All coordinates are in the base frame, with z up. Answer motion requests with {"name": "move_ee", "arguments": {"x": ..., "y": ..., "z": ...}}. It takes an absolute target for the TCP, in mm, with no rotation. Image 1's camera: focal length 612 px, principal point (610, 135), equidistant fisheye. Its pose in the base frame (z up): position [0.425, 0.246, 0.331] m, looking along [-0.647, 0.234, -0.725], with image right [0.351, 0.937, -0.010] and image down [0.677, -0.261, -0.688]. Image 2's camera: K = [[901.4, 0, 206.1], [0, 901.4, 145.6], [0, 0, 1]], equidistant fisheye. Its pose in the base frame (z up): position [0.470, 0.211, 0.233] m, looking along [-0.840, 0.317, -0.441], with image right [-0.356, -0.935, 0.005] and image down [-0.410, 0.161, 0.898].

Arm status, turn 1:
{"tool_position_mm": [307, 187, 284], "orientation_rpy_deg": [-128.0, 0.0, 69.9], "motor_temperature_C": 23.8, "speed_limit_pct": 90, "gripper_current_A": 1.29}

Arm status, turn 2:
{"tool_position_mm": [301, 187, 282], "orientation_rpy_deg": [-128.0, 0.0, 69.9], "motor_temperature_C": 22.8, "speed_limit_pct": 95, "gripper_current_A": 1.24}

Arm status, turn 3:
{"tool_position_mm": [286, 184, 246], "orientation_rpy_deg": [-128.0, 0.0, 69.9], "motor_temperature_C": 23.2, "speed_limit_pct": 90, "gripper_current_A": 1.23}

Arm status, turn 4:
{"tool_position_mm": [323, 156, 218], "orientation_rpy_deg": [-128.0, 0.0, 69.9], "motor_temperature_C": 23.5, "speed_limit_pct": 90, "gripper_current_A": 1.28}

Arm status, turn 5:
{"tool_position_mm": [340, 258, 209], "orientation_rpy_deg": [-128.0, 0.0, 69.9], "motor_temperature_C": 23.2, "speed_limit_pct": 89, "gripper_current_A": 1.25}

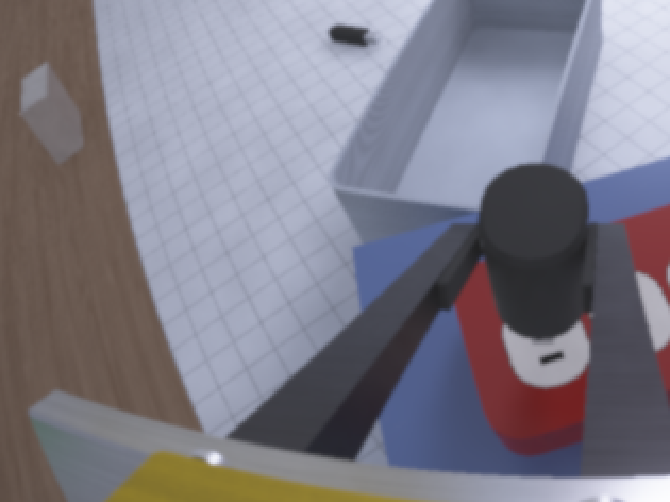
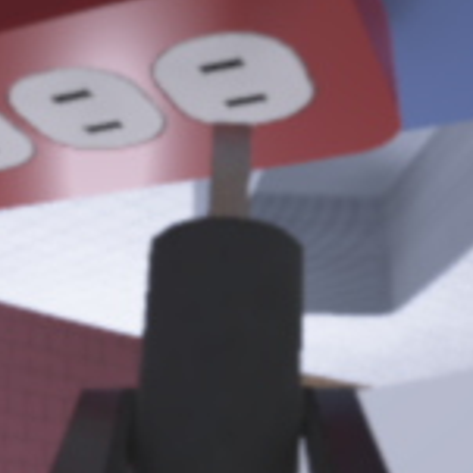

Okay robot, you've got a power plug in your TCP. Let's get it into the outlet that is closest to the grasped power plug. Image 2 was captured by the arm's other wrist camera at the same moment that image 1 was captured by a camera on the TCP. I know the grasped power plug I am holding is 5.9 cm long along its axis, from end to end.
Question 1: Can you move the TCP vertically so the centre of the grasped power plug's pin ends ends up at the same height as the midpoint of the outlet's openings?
{"name": "move_ee", "arguments": {"x": 340, "y": 258, "z": 199}}
